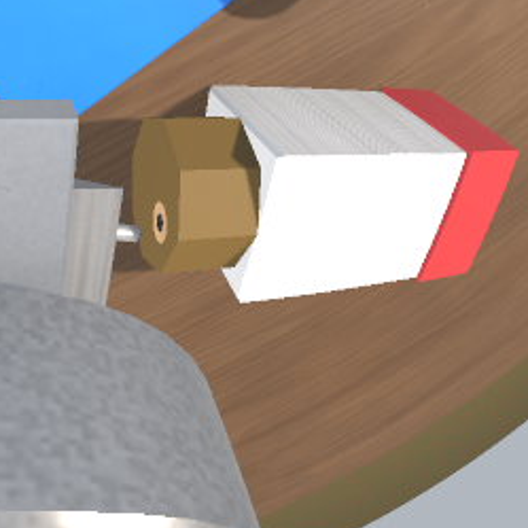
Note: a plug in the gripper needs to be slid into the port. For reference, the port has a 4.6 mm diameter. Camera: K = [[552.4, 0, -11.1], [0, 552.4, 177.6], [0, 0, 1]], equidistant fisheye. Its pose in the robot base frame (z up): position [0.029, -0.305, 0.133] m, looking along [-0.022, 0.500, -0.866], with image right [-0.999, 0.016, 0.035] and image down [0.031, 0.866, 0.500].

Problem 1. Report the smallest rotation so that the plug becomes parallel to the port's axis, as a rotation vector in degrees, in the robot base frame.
[0, 0, 10]

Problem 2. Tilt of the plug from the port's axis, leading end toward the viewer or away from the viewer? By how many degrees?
Unclear from this view: somewhere between 19.0° toward and 13.0° away. I'd look again from closer, or from another side.

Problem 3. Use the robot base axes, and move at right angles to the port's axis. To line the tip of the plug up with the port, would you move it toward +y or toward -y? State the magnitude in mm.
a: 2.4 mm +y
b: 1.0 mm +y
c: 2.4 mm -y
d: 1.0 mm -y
c

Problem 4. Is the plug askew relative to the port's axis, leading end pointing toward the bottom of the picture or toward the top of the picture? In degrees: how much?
Hard to tell from this view: probably between 11.0° up and 21.0° down. I'd look again from closer, or from another side.
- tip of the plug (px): (138, 234)
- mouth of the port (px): (159, 222)
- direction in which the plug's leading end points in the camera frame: [0.99, 0.12, 0.11]
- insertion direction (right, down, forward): [1.00, -0.03, 0.02]
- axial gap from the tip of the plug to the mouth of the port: 5.3 mm
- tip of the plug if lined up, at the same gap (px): (138, 223)
